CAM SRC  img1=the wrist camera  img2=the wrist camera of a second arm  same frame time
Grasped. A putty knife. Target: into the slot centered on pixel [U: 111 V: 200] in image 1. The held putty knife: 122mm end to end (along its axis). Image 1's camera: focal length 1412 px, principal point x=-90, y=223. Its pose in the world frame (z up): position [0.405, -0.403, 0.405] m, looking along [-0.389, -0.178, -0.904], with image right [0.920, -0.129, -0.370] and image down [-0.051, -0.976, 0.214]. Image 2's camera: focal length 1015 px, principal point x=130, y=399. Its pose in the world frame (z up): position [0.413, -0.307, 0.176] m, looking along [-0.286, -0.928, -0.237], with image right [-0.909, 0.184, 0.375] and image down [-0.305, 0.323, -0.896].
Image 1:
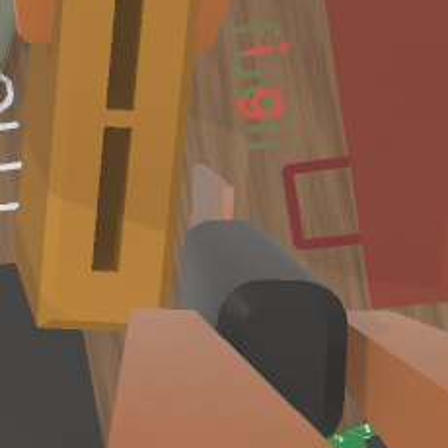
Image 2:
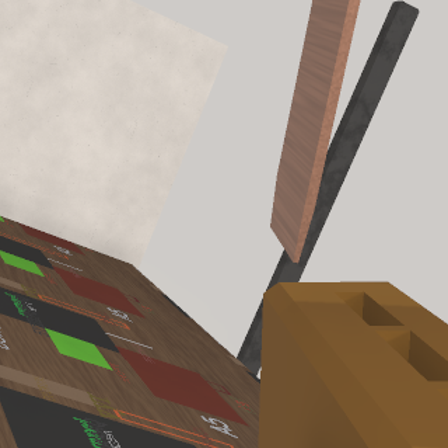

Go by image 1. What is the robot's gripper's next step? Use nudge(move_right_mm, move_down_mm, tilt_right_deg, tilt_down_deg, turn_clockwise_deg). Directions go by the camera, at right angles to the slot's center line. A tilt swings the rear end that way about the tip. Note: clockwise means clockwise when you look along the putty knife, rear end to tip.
nudge(-12.6, -2.7, 8, 7, 3)
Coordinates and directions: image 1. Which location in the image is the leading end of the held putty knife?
x=192, y=227
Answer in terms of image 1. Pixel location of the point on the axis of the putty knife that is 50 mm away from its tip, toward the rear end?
x=216, y=264
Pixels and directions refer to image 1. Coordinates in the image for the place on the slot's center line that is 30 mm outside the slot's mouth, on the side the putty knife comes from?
x=140, y=240
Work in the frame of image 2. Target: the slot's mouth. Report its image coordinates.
x=366, y=307
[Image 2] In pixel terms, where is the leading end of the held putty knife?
x=283, y=243
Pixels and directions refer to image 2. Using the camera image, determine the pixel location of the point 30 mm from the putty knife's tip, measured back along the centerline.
x=327, y=35
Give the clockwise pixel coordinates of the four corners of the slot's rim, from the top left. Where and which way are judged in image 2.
x=333, y=291, x=363, y=291, x=404, y=325, x=369, y=325
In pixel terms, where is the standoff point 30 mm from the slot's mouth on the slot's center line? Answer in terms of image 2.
x=379, y=101
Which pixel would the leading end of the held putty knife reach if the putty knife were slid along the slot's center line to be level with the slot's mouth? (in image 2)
x=280, y=305
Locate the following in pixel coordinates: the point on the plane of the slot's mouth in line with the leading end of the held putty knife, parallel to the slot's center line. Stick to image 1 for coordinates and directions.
x=182, y=215
